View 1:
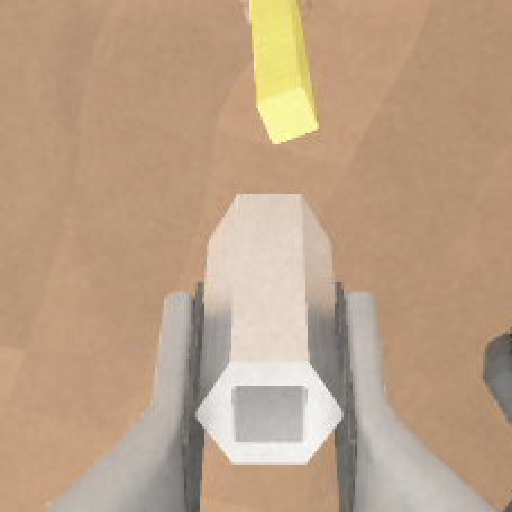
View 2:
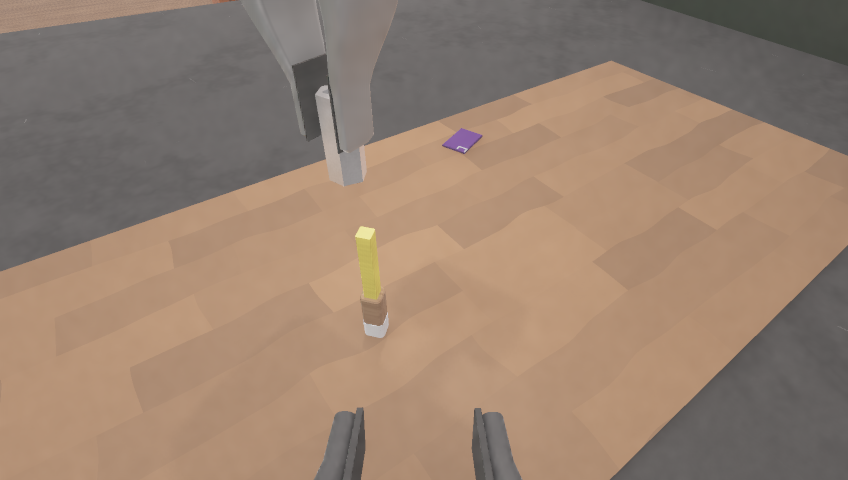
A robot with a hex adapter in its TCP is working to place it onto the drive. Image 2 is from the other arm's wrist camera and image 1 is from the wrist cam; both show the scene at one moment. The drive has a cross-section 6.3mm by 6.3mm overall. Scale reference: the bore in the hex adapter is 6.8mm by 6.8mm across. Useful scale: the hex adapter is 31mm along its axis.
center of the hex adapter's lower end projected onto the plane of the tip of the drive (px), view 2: (356, 230)
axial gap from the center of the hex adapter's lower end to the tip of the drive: 26.7 mm
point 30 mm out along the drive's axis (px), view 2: (357, 170)
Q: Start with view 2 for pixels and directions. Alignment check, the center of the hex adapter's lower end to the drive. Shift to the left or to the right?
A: right
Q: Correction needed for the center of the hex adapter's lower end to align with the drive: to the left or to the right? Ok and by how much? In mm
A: 3.3 mm right
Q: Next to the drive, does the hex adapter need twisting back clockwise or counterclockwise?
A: counterclockwise
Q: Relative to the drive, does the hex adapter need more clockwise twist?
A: No.
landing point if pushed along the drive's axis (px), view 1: (260, 125)
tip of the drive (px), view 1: (287, 116)
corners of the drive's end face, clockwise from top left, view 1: (256, 104), (302, 86), (318, 128), (273, 145)
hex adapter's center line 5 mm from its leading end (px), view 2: (346, 164)
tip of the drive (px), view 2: (365, 232)
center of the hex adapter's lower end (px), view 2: (348, 176)
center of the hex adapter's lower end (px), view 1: (269, 240)
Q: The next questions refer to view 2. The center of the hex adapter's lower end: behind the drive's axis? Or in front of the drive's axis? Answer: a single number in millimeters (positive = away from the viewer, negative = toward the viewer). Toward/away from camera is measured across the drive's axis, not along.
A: 1.7
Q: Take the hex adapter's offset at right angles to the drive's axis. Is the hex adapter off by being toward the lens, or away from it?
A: Away from the lens, 1.7 mm.
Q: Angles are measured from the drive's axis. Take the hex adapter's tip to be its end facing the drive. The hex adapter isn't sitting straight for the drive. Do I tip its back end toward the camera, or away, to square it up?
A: Toward
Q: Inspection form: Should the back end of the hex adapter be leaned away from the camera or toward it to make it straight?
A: The back end should be leaned 4° toward the camera.
